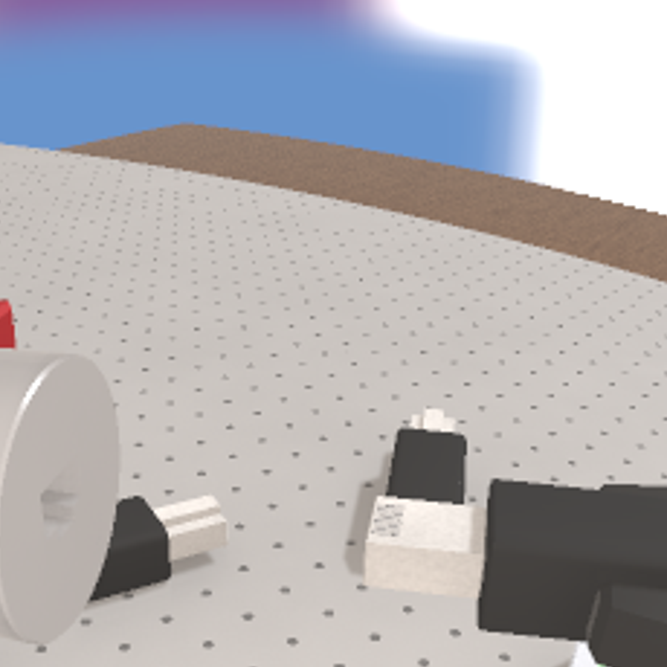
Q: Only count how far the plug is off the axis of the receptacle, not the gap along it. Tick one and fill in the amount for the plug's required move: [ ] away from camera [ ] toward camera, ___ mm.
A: Toward camera, 3 mm
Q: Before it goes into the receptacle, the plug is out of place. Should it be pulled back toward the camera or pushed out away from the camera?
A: Pulled back
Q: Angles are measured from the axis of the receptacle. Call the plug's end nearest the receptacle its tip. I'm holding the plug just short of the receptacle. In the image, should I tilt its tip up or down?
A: Up
